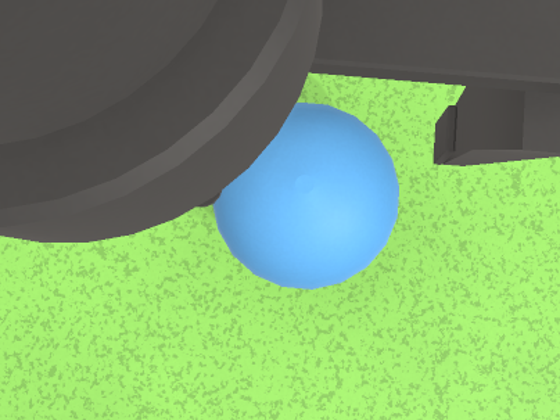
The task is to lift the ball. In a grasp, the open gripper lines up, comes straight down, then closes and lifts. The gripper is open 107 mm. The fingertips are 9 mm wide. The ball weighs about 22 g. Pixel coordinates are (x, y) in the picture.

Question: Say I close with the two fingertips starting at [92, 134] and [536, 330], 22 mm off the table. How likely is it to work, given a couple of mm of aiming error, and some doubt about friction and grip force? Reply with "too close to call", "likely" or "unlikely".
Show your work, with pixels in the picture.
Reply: Way in: clear.
The fingers overlap it by 19 mm from their tips.
Width at the pads: 40 mm
Once gripped, the pads press on it about 15° from head-on.
Weight: about 22 g
Center of mass: [305, 194], 7 mm horizontally from the middle of where it's gripped
The pads can hold that.
Answer: likely
